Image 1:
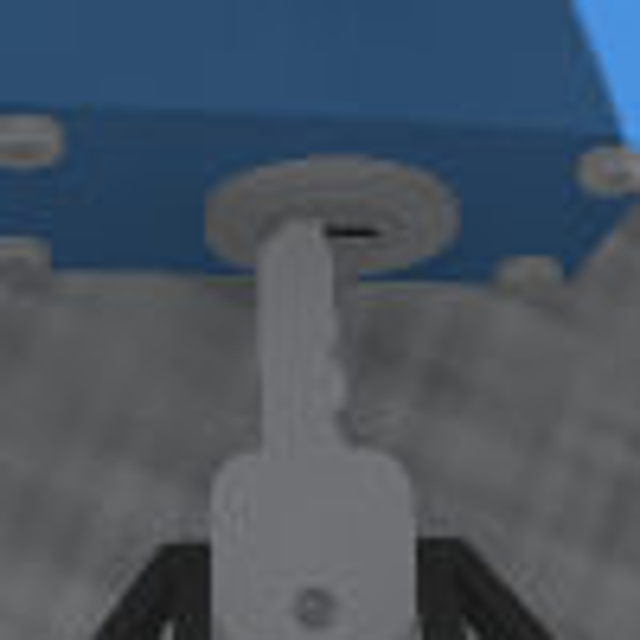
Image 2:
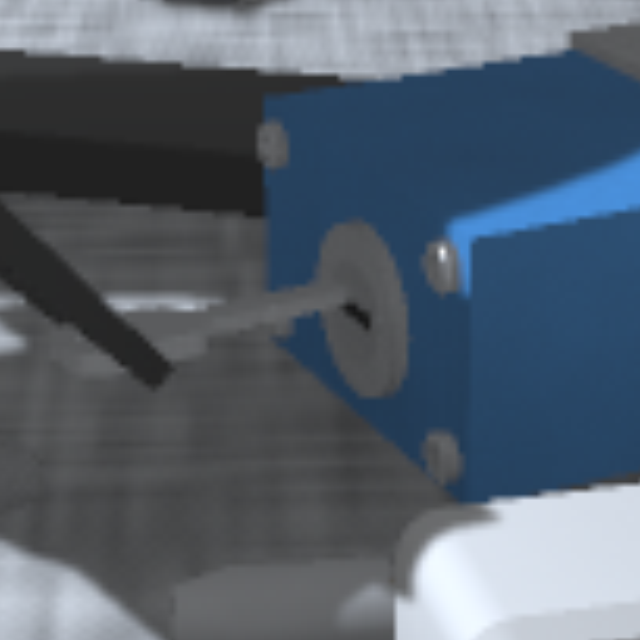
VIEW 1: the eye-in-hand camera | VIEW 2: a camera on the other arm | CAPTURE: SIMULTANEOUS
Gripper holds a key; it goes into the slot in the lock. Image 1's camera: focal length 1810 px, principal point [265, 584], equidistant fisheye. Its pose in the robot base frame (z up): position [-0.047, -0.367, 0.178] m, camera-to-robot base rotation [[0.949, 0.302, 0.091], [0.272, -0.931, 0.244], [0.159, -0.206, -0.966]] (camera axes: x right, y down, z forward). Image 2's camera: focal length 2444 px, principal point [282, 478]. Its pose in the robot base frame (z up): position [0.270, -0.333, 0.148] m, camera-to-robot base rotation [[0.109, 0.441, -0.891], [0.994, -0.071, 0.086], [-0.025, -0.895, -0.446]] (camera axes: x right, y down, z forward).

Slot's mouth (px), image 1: [330, 231]
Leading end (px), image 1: [304, 224]
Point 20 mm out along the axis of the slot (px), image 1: [338, 430]
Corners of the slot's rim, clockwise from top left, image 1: [286, 224], [379, 228], [374, 238], [281, 234]
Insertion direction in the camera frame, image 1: [-0.03, -0.98, 0.20]
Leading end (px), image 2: [344, 292]
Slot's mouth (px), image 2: [355, 311]
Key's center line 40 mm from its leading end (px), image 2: [68, 353]
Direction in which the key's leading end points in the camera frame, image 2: [0.91, -0.23, 0.34]
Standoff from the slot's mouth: 0.0002 m
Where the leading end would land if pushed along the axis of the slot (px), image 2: [345, 292]
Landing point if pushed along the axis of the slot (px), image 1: [304, 223]
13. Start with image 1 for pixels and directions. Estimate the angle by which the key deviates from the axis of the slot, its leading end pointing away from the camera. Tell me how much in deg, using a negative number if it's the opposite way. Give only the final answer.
-2
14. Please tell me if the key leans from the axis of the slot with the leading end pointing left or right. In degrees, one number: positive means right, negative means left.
0
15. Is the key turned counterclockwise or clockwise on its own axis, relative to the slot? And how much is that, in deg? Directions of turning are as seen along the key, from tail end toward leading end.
Counterclockwise, 10 degrees
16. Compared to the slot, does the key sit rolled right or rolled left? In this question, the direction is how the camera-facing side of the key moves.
Left
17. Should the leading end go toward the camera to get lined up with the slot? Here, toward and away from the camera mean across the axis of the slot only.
No
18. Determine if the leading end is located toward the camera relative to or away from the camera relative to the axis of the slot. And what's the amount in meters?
Toward, 0.0023 m
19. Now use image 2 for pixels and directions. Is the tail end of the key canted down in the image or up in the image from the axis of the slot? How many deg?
Down, 2 degrees
